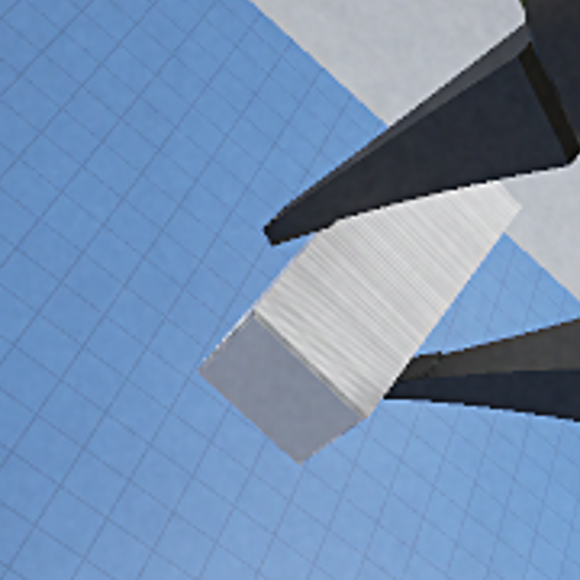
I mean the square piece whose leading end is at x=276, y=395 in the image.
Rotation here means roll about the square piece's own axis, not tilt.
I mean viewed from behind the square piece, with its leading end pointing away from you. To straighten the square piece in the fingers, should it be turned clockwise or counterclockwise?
counterclockwise
